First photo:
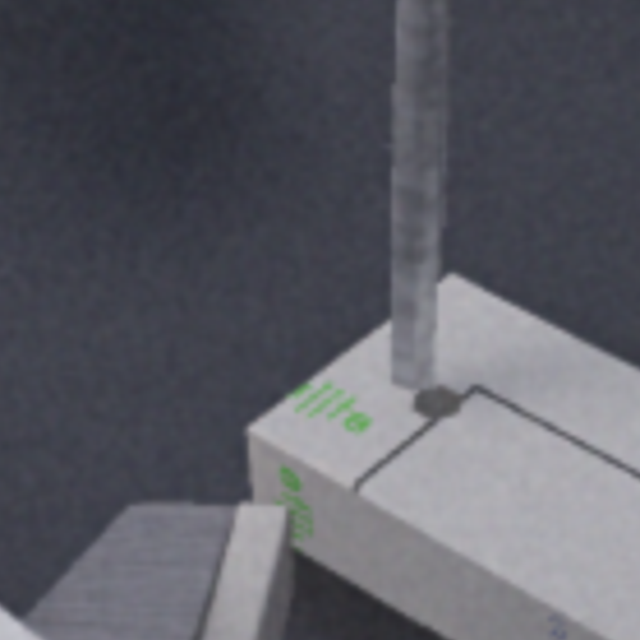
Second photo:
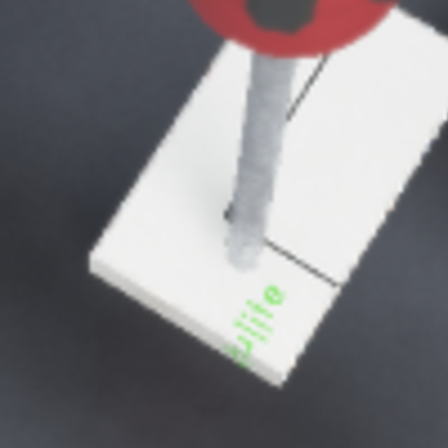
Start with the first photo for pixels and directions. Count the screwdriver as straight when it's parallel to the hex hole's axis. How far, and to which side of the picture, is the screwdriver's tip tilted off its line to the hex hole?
3° to the left

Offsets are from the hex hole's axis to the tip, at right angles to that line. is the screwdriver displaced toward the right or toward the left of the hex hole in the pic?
toward the left

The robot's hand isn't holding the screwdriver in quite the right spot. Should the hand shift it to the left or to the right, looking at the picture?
It should shift it to the right.
